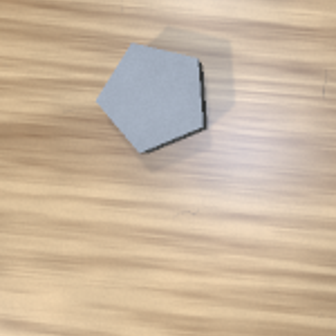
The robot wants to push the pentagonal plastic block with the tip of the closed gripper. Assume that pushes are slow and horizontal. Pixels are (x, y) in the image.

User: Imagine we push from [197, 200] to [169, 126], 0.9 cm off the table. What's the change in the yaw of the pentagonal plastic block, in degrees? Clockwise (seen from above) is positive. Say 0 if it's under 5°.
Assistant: 0
